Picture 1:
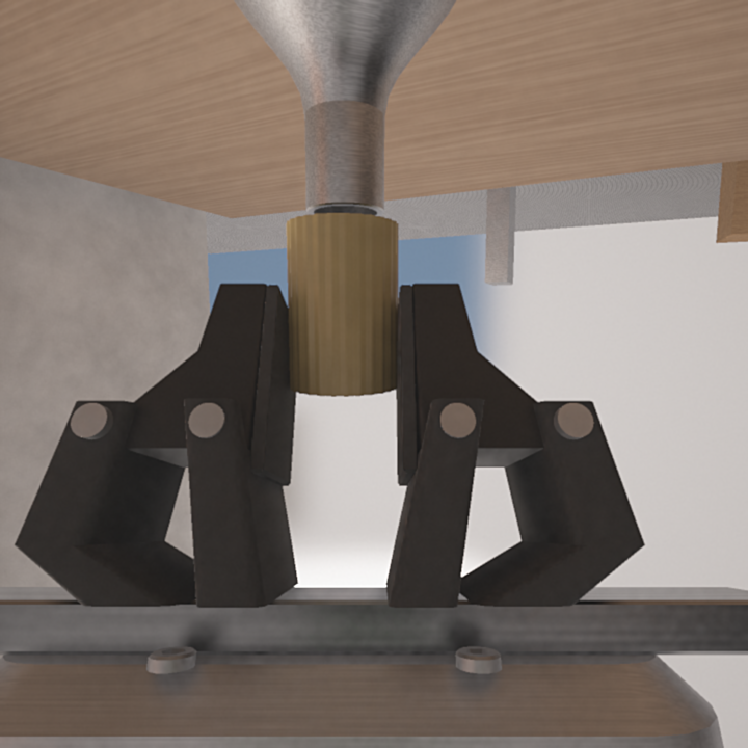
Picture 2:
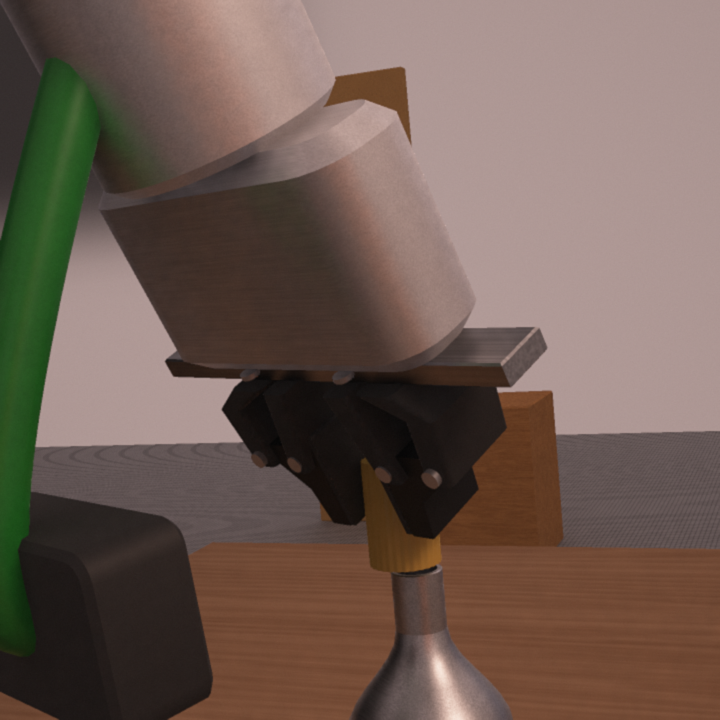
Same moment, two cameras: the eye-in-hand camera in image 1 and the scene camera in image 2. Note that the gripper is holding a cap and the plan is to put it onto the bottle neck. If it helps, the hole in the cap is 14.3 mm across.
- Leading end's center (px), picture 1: (342, 225)
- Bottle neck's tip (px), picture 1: (345, 213)
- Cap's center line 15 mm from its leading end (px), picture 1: (343, 316)
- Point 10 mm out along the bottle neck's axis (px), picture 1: (346, 271)
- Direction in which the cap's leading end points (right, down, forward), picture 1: [0.00, -0.99, -0.11]
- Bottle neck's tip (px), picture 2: (416, 568)
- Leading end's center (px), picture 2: (405, 562)
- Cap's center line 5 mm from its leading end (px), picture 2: (404, 543)
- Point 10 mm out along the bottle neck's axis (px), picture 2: (413, 531)
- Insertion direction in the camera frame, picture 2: [0.09, 0.99, 0.09]
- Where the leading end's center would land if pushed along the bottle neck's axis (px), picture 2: (406, 572)
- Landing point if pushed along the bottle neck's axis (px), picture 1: (342, 207)

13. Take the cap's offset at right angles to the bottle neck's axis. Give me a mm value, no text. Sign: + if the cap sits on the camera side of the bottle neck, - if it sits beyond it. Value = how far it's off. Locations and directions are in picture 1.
4

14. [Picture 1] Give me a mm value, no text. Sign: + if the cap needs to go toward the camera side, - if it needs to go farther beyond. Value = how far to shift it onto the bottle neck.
-4

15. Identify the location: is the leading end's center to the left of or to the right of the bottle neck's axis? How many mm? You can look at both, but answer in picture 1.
0 mm

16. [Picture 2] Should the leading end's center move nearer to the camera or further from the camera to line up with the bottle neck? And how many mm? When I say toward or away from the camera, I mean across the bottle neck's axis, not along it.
Further, 3 mm

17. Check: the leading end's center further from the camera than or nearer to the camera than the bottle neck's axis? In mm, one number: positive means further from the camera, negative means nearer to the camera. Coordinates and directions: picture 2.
-3
